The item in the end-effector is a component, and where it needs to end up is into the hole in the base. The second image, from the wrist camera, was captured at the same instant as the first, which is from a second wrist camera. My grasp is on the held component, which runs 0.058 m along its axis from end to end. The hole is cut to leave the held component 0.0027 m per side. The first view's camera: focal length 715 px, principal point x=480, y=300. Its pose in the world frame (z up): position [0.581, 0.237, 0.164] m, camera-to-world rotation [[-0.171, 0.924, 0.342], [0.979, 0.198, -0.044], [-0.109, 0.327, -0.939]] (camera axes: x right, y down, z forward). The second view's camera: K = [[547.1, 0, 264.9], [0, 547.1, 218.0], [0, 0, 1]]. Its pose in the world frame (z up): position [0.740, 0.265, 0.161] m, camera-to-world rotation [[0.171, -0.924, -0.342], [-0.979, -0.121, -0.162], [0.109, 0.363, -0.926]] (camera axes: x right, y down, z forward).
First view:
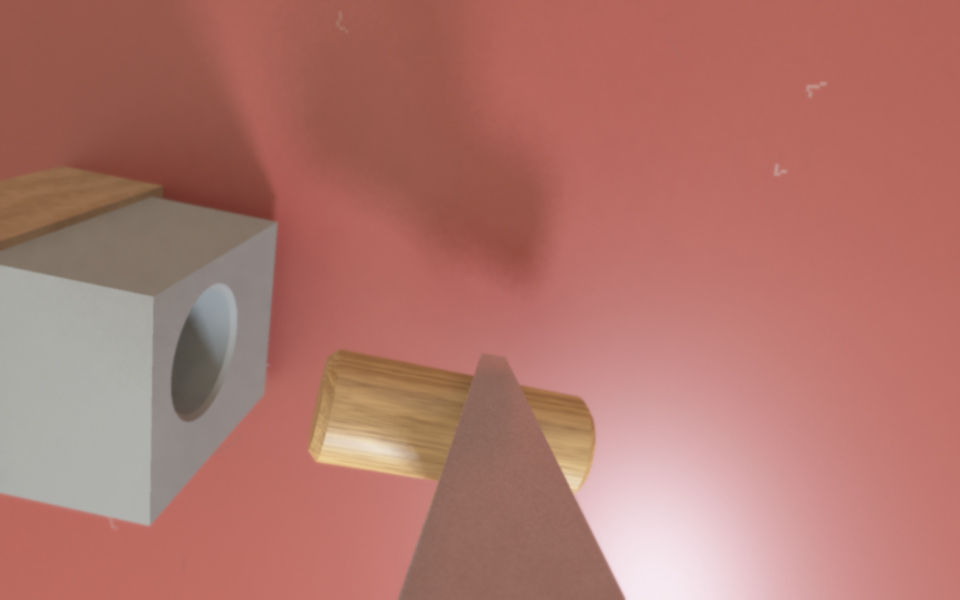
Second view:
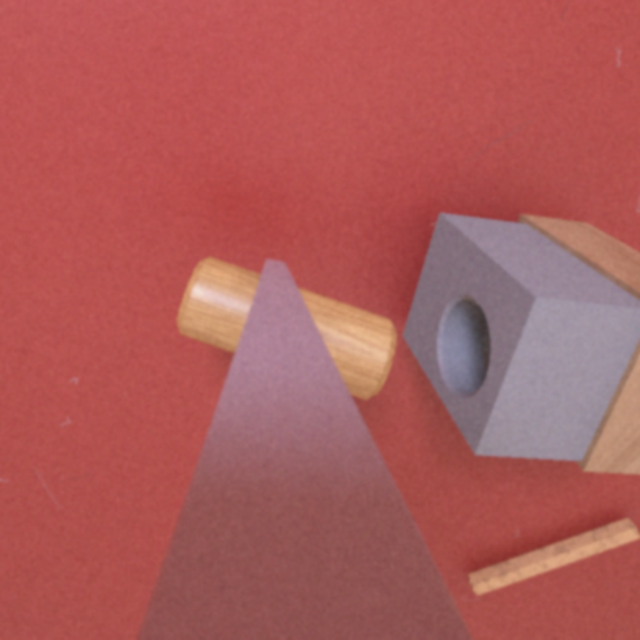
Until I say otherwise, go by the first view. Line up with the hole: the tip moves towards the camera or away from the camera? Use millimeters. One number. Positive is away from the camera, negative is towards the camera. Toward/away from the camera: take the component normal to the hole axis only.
10.1
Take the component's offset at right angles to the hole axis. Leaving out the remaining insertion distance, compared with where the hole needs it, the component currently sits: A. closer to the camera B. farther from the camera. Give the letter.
A
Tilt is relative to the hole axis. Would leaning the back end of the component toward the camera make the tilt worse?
No
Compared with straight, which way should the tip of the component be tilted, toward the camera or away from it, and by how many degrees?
Away from the camera, 17°
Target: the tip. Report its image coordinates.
x=318, y=402
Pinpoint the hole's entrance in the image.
x=206, y=352
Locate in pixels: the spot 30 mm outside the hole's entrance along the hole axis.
x=338, y=379
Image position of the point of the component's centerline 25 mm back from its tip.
x=435, y=423
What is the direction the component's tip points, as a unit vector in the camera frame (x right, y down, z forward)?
[-0.95, -0.21, -0.25]
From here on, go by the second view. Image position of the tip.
x=383, y=360
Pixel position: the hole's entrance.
x=461, y=345
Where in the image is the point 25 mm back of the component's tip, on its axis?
x=298, y=331
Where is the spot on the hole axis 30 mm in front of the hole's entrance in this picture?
x=369, y=337
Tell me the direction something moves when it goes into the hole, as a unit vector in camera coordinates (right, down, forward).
[0.98, 0.12, 0.16]
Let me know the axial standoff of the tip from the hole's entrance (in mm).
29.3
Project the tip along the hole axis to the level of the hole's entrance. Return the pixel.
x=479, y=368
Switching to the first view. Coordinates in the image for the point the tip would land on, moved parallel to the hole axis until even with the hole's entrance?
x=180, y=373
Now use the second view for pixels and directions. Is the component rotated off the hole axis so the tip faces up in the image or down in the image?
down
